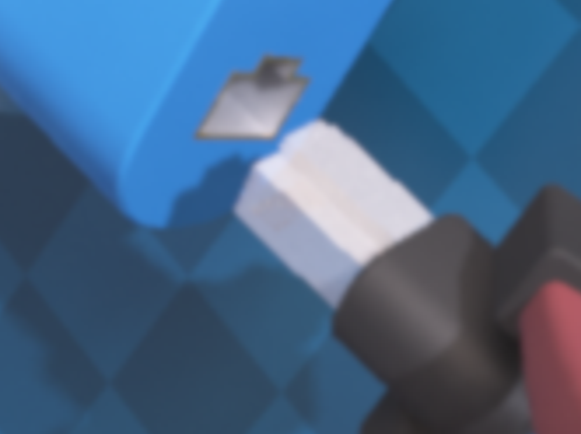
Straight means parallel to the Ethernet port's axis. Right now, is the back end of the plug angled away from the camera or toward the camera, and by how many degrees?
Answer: Away from the camera, 8 degrees
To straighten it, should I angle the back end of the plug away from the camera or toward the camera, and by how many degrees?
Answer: Toward the camera, 8 degrees
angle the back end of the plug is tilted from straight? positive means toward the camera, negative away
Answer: -8°
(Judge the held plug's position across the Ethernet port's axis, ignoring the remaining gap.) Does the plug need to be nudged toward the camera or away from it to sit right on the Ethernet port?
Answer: Away from it
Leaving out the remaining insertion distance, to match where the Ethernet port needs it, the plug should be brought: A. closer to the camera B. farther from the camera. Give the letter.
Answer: B
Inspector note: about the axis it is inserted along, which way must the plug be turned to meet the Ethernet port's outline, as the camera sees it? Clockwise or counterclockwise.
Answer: clockwise
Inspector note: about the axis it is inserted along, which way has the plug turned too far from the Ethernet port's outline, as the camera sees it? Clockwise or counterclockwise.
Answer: counterclockwise
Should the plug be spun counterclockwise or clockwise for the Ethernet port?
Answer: Clockwise
